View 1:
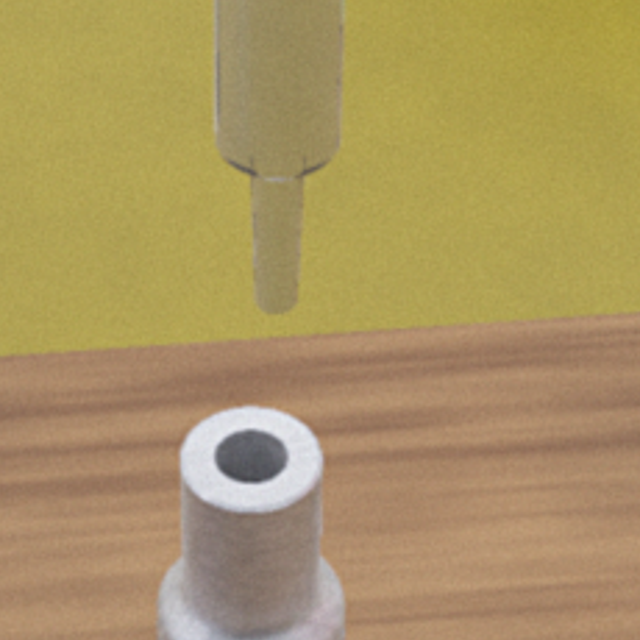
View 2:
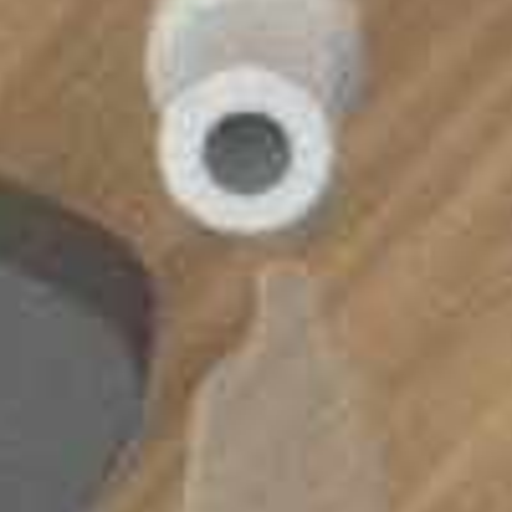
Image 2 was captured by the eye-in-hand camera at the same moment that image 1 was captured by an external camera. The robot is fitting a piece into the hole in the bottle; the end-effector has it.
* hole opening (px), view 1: (251, 456)
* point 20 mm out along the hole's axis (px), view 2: (239, 253)
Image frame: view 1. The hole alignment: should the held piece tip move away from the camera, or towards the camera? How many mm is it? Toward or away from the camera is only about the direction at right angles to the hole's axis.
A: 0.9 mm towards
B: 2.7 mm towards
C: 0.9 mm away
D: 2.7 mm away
D
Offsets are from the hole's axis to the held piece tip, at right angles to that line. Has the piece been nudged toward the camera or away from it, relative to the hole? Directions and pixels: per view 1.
Toward it
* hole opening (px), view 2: (247, 153)
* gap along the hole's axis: 24.2 mm
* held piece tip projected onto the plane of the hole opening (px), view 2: (291, 157)
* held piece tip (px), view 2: (288, 282)
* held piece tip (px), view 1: (276, 299)
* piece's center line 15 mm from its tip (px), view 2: (285, 380)
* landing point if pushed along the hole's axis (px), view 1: (274, 477)
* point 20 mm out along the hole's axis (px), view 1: (251, 311)
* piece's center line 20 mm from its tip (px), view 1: (277, 137)
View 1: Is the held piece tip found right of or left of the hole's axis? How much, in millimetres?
2.3 mm right
